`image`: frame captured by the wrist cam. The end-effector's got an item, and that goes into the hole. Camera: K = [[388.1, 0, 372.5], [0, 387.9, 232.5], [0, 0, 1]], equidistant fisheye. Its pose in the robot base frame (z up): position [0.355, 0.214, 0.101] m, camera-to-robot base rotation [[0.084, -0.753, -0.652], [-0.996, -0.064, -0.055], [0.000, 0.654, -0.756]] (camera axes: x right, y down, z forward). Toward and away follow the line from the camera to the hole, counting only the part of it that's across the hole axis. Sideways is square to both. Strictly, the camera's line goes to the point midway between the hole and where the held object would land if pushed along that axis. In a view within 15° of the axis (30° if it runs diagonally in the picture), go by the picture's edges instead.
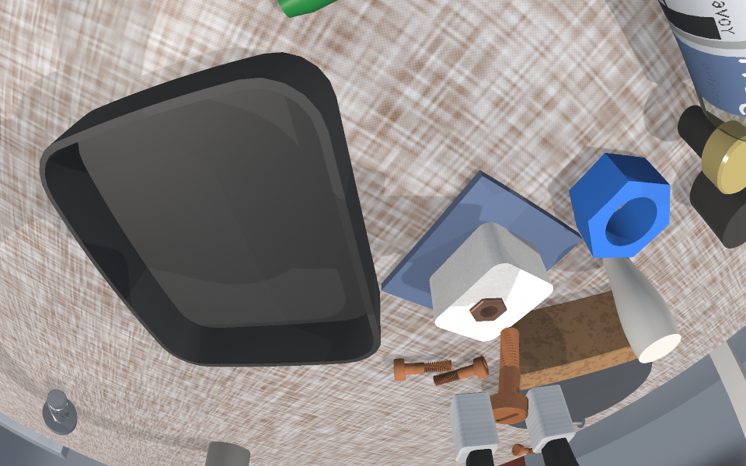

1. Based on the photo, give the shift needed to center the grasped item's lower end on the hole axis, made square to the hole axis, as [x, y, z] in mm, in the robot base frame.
[-5.6, 2.7, 0.0]

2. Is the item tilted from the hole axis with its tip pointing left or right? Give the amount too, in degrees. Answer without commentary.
right, 12°

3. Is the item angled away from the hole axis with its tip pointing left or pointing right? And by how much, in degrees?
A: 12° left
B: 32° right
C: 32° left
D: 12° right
D

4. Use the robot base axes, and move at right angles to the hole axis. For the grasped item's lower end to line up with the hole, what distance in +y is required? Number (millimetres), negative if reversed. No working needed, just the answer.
2.7

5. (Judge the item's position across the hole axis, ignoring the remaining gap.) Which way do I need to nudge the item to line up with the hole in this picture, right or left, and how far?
Left, 5.0 mm

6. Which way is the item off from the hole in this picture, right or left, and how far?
Right, 5.0 mm

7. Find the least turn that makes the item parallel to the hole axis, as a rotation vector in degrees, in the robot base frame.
[13, 2, 0]

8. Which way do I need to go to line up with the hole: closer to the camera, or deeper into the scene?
Deeper into the scene.

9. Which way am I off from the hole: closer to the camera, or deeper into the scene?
Closer to the camera.

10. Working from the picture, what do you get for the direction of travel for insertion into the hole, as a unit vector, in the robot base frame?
[0.00, 0.00, -1.00]

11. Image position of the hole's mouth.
[489, 311]

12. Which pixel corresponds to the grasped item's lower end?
[509, 332]

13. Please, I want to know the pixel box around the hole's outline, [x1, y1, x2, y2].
[480, 306, 497, 317]

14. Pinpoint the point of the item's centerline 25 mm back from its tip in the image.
[507, 405]

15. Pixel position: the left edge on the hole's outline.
[480, 314]

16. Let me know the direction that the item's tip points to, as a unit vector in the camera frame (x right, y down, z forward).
[0.22, -0.65, 0.72]

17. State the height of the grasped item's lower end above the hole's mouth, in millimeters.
12.4 mm

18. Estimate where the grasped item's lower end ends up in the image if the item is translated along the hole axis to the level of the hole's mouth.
[501, 301]

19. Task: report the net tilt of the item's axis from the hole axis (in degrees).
13°
